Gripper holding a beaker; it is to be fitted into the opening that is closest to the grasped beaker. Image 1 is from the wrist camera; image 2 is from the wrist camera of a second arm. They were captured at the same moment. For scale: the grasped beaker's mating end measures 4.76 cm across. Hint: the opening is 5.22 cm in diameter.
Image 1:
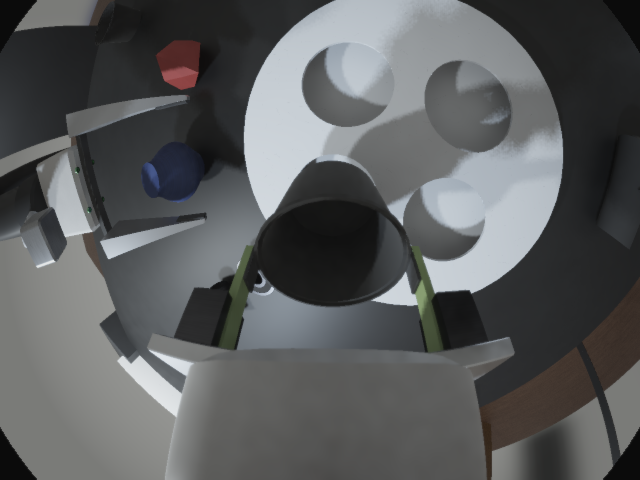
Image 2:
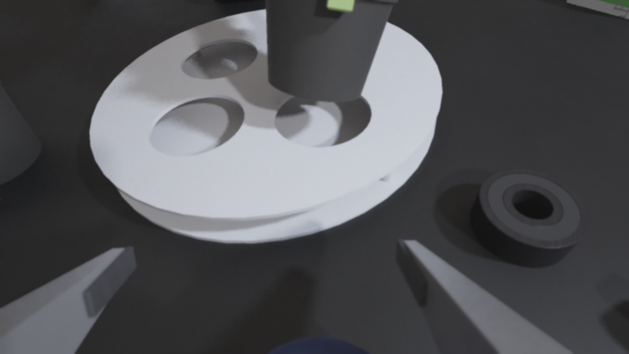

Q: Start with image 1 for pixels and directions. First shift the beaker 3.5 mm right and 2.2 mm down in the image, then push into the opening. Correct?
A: Not yet. That move goes the wrong way. Swing the beaker's back end 15° left and 15° up in the image, pivoting on its leading end. Move the beaker 3.5 mm left and 2.2 mm down in the image. Then guide it straight in.
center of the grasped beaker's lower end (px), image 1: [332, 202]
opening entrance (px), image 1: [333, 197]
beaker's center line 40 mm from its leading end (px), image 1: [332, 256]
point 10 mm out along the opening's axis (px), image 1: [329, 202]
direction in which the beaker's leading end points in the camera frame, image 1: [0.04, -0.66, 0.75]
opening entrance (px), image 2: [322, 113]
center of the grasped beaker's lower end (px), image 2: [315, 85]
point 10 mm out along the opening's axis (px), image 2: [320, 97]
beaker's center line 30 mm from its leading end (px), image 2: [325, 21]
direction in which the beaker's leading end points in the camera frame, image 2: [-0.15, 0.84, 0.52]
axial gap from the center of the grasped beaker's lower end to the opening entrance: 15.6 mm
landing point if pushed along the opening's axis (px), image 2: [317, 110]
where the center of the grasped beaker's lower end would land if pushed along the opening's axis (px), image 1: [339, 194]
